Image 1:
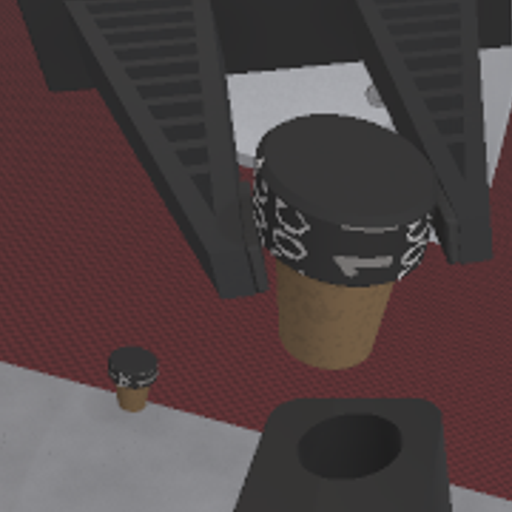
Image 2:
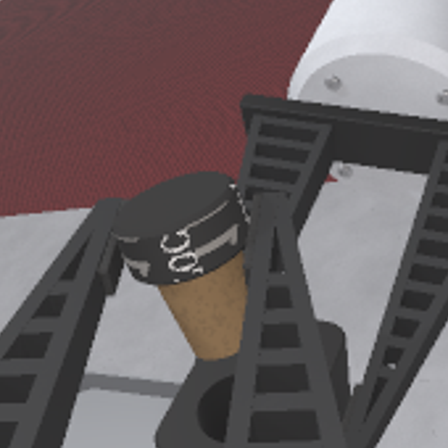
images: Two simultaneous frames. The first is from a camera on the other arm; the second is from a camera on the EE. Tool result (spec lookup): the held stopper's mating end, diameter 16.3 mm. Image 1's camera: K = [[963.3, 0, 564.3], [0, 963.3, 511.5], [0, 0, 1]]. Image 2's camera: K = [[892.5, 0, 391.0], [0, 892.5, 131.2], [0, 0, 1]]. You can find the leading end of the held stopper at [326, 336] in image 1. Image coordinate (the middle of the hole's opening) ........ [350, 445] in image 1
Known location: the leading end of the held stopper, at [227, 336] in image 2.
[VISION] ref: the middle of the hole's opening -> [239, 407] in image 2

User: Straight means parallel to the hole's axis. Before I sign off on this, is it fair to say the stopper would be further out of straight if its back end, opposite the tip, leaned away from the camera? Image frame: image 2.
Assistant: Yes
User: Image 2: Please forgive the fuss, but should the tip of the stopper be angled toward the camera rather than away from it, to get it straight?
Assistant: No
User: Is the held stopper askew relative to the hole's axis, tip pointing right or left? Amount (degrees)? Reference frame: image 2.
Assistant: 10° right
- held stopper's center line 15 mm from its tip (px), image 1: [337, 256]
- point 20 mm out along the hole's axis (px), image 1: [329, 341]
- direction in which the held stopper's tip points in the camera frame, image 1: [-0.29, 0.59, 0.75]
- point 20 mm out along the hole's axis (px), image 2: [226, 339]
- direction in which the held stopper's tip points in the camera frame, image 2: [0.26, 0.89, 0.37]
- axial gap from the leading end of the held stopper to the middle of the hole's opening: 21.0 mm
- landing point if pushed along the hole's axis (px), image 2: [241, 407]
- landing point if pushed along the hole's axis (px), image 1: [348, 445]
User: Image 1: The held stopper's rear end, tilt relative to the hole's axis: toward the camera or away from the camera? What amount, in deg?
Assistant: 13° toward
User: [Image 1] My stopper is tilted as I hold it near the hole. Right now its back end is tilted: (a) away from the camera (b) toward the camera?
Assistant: b
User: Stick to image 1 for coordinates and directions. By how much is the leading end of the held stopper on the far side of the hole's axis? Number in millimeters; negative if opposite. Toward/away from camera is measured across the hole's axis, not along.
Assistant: 0.0
